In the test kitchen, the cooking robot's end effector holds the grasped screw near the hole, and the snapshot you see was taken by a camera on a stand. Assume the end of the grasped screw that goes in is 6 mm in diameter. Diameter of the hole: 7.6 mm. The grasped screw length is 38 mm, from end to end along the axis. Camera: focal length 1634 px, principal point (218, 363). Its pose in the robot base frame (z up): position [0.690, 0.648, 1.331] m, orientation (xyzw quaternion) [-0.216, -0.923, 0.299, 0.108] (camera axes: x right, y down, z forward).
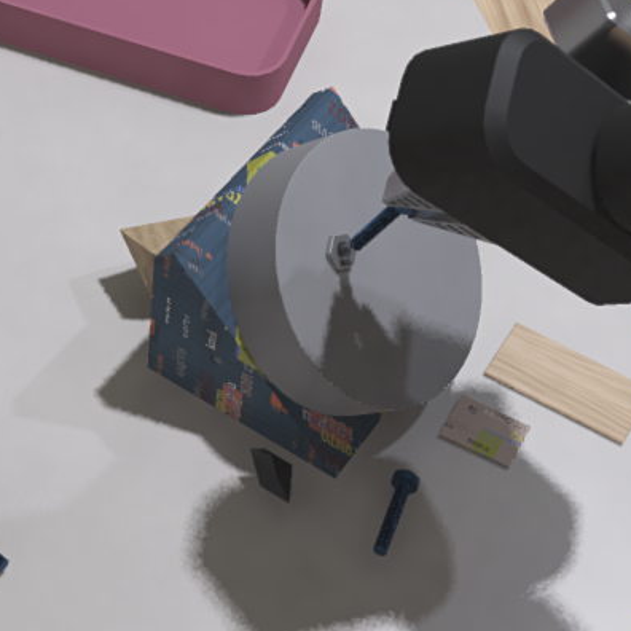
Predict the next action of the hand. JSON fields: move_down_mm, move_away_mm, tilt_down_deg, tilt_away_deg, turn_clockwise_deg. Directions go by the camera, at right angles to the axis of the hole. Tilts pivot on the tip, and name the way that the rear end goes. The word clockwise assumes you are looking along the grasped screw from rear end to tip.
{"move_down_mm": 1.2, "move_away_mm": 0.7, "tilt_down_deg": 20, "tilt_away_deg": 3, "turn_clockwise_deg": 0}
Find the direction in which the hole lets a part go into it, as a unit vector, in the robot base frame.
[0.32, -0.60, -0.73]
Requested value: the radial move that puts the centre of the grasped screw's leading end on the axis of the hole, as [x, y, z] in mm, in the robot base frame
[-0.5, 0.9, -1.0]
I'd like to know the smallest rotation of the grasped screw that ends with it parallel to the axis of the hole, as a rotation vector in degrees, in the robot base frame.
[-19, -5, -4]
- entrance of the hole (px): (343, 250)
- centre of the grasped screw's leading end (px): (355, 244)
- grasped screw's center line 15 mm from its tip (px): (375, 226)
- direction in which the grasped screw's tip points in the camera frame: [-0.46, 0.41, 0.78]
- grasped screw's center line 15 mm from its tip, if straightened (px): (381, 238)
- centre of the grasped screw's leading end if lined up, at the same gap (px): (357, 247)
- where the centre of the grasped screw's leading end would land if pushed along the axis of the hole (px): (342, 247)
